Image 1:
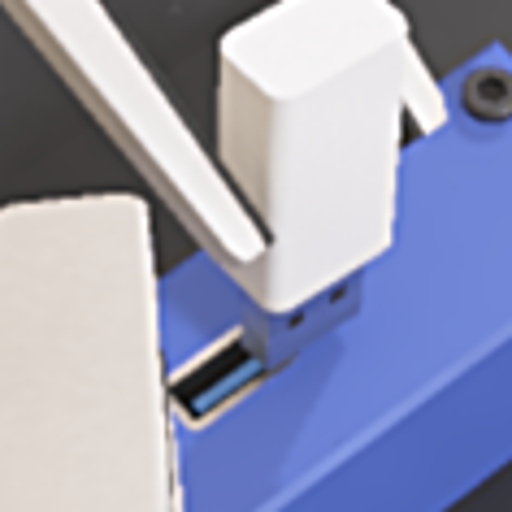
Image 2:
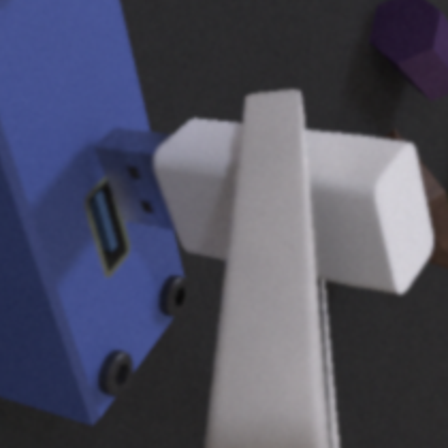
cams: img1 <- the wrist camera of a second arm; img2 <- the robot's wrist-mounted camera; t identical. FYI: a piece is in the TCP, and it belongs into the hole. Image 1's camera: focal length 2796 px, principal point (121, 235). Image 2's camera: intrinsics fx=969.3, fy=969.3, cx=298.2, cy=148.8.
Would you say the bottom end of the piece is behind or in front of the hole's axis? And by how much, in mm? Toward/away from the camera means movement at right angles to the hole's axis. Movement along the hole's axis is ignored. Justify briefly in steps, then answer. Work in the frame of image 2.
Image 2: tip at (118, 174), hole at (108, 226)
Image 1: tip at (301, 328), hole at (228, 370)
Let g be the gap along the axis, d the offset away from image 2's camera, and s the offset downward in image 2
s ≈ -7.0 mm
In image 2 it looks -0.2 mm out along the axis: 0.84 g + 0.55 d + 0.02 s = -0.2
In image 1 it looks 3.8 mm out along the axis: 0.45 g - 0.89 d + 0.11 s = 3.8
Solving: g = 2.5 mm, d = -3.9 mm
Answer: In front, 3.9 mm
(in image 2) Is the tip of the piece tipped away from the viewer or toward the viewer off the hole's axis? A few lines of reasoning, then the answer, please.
If it were straight, the piece would be seen about 57° from end-on
It's seen about 46° from end-on
Its rear end leans 57 - 46 = 11° toward the viewer, so its tip points away from the viewer
Answer: Away
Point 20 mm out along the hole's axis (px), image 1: (223, 274)
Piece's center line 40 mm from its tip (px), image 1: (313, 50)
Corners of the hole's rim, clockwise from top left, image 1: (164, 389), (261, 318), (292, 352), (194, 423)
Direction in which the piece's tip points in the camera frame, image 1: [0.02, 0.64, 0.77]
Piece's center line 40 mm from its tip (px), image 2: (389, 216)
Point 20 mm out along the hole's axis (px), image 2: (240, 254)
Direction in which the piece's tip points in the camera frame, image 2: [-0.83, -0.10, 0.55]
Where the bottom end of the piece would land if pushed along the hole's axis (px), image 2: (103, 171)
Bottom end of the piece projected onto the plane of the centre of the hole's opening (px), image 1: (301, 339)
